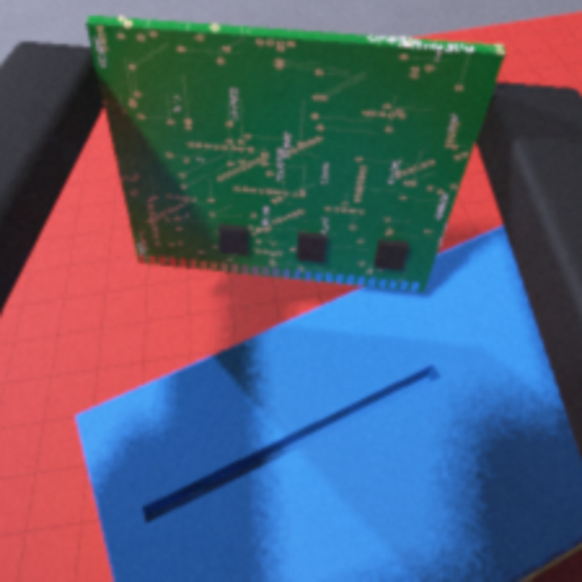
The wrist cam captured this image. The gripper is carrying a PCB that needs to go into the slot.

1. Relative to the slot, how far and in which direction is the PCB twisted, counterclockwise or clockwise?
It's twisted 29° clockwise.
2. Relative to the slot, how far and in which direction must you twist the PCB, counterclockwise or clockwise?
Twist it 29° counterclockwise.
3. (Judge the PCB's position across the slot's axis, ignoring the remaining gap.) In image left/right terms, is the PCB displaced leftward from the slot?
Yes
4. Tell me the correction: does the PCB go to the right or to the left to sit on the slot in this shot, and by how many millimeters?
To the right, 6 millimeters
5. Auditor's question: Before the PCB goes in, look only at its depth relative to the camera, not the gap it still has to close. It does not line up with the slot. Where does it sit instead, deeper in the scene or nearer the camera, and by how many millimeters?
Deeper in the scene, 26 mm
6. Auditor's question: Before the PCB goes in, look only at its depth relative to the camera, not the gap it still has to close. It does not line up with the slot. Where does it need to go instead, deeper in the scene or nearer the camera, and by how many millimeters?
Nearer the camera, 26 mm
